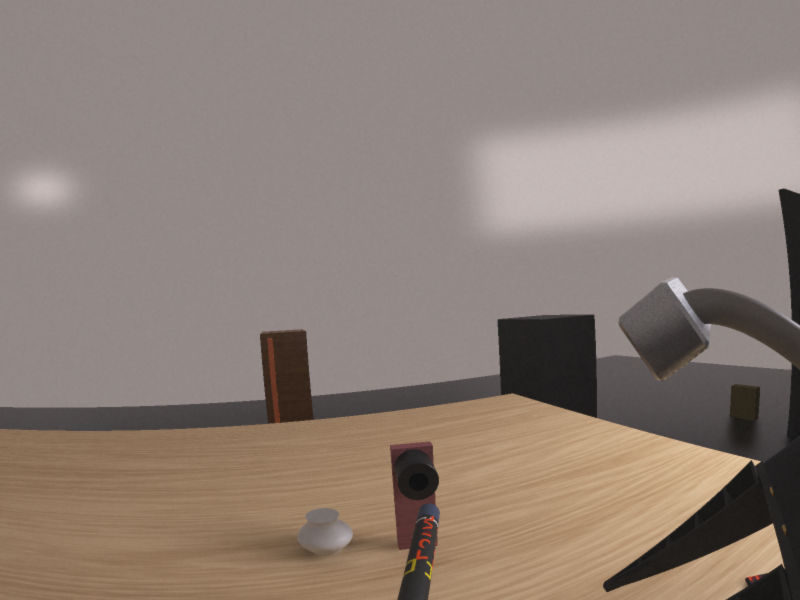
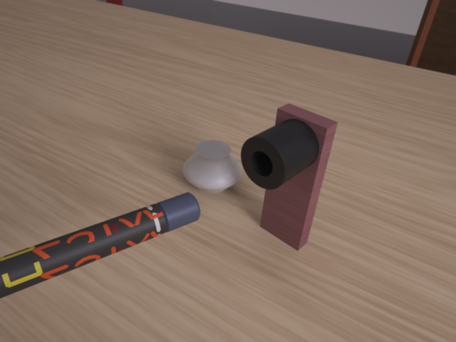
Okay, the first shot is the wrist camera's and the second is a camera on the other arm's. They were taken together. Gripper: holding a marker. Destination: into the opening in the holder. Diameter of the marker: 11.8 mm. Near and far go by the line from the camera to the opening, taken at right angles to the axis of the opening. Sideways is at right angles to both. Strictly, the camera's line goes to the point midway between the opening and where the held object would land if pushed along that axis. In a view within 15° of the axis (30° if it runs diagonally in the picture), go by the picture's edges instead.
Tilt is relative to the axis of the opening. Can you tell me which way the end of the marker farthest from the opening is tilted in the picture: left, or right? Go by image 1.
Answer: Left

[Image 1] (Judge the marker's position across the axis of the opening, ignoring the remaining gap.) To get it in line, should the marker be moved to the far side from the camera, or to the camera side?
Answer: To the camera side, 1.0 mm.

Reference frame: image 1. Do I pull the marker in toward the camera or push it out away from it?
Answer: Pull it in toward the camera, 1.0 mm.

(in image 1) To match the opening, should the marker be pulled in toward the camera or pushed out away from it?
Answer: Pulled in
